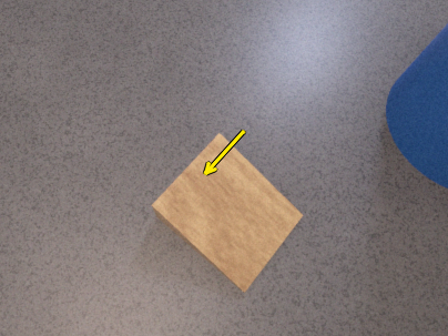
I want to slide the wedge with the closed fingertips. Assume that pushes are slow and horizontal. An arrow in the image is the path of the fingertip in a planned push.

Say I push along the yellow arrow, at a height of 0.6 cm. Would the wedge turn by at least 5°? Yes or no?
Yes
